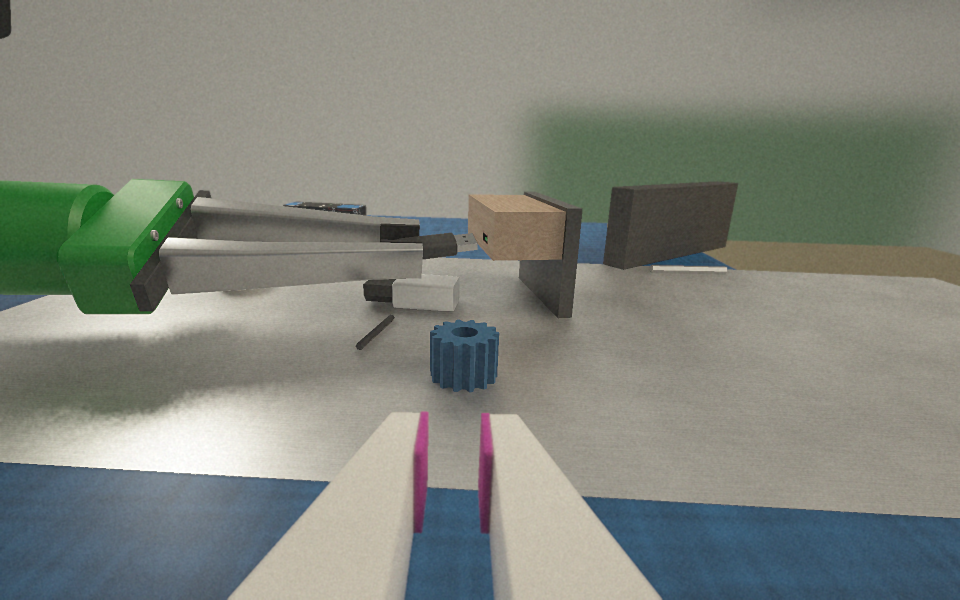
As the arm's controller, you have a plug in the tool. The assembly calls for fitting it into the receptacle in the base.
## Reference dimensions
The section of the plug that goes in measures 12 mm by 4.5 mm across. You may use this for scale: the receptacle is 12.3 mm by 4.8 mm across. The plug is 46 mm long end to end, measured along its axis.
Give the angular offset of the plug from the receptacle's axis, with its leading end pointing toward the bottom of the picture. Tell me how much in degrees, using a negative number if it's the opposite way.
-6

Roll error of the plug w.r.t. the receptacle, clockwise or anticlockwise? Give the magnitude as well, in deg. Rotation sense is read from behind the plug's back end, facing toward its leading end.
Clockwise, 17°

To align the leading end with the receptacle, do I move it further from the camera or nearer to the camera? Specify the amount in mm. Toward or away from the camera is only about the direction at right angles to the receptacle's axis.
Unclear from this view: somewhere between 0.0 mm and 12.0 mm further. A closer look or another angle would help.

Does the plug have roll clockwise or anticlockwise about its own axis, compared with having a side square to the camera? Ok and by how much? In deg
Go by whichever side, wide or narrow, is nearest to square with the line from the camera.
Clockwise, 31°

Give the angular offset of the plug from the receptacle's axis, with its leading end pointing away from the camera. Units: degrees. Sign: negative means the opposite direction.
2
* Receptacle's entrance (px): (485, 238)
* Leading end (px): (475, 241)
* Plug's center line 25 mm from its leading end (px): (431, 246)
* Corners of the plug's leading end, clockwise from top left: (472, 232), (477, 243), (477, 250), (472, 239)
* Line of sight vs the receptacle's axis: 78°
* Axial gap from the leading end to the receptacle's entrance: 7.0 mm
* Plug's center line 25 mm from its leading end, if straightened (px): (431, 241)
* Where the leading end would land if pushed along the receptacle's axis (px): (487, 241)
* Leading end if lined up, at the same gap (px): (473, 238)
